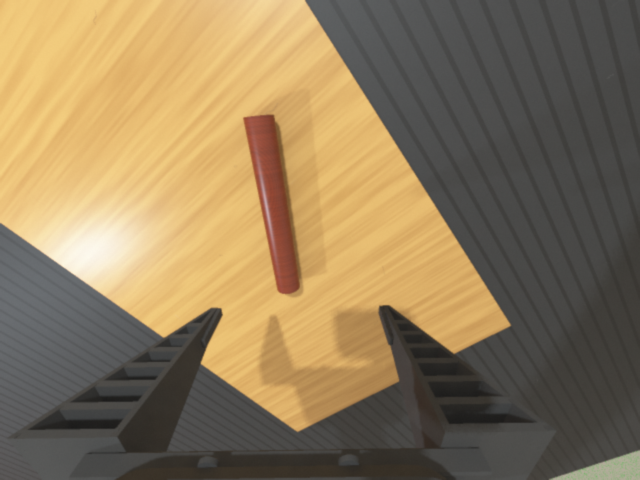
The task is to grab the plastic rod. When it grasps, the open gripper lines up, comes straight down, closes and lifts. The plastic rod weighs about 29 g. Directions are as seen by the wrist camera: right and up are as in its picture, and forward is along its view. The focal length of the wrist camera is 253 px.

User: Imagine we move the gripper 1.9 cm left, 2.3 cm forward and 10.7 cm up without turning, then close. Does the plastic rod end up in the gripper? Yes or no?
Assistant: Yes
